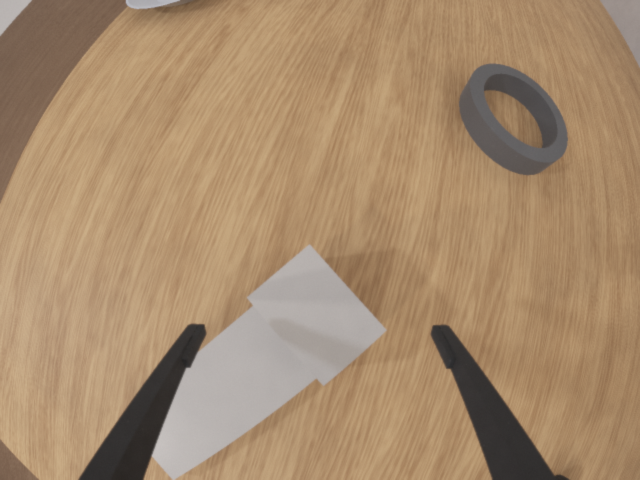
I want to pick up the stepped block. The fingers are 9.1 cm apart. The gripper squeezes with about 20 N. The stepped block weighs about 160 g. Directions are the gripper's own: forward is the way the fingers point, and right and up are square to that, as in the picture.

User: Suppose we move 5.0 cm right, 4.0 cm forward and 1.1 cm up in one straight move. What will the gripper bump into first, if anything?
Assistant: The stepped block

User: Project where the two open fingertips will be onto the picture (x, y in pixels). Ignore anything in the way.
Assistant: [328, 262] and [493, 260]

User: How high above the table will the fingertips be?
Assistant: 3.8 cm
